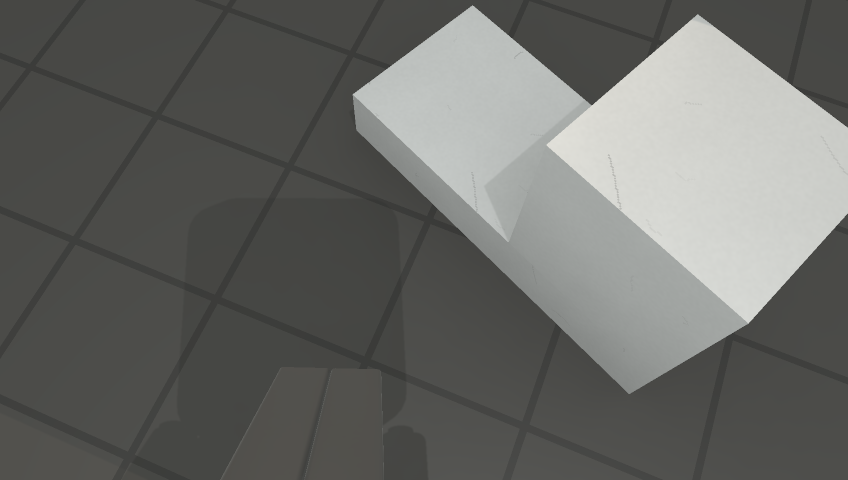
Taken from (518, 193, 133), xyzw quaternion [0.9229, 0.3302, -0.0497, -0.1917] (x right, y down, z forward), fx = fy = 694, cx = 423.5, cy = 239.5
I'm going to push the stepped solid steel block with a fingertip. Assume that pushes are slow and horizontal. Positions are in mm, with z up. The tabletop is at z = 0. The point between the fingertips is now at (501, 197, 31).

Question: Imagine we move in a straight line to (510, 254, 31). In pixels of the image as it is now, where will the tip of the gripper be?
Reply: (598, 191)

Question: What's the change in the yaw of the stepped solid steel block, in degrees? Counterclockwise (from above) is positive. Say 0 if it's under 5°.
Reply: 0
